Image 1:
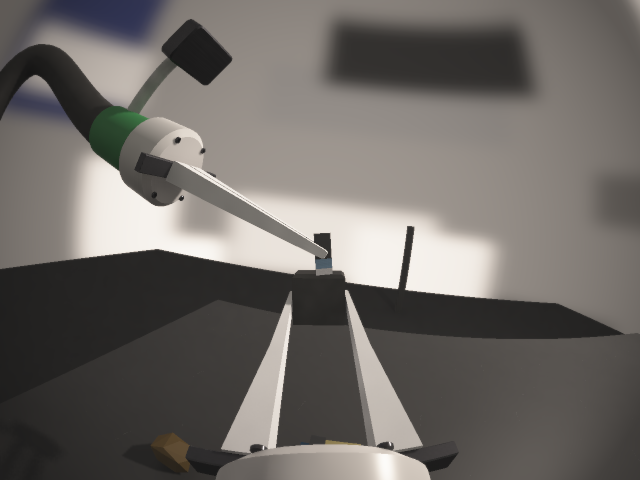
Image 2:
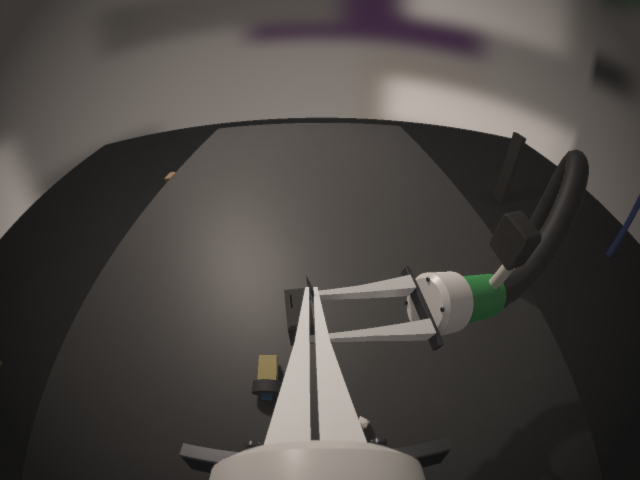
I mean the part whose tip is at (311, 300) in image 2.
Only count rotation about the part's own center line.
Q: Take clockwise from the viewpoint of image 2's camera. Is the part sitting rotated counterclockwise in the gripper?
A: yes

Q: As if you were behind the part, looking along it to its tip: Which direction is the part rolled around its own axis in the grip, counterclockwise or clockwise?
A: counterclockwise

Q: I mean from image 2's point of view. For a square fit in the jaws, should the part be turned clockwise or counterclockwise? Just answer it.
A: clockwise

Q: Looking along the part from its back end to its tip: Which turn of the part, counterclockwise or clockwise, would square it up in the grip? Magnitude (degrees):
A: clockwise, 24°
